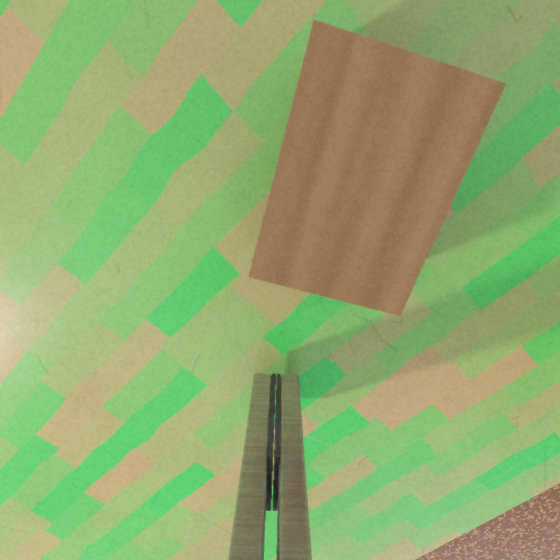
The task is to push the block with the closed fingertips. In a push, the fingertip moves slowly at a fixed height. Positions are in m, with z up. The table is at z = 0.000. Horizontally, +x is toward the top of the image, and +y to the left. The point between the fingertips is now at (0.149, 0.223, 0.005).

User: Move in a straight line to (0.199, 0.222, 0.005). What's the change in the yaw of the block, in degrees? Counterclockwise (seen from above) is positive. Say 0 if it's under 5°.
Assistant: -19

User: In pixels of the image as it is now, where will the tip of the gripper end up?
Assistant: (278, 228)

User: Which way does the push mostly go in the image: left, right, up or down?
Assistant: up

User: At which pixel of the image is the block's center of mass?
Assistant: (351, 186)
